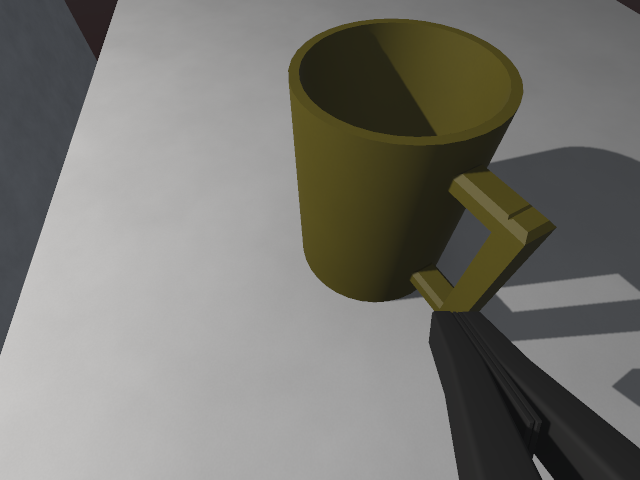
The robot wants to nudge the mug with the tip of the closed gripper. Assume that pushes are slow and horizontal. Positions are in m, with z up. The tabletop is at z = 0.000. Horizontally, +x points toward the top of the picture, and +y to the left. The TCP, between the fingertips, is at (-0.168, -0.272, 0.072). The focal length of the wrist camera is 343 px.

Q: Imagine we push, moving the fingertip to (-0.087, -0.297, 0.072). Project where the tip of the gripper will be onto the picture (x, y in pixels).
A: (472, 127)

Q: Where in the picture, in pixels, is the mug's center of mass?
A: (387, 196)

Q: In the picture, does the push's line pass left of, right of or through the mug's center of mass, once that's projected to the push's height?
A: Right of it

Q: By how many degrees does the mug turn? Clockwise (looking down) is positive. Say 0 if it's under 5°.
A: -46

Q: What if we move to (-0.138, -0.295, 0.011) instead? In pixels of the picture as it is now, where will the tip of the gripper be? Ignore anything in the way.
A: (447, 312)

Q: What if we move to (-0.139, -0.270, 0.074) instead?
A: (427, 232)

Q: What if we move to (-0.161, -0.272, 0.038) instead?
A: (418, 343)
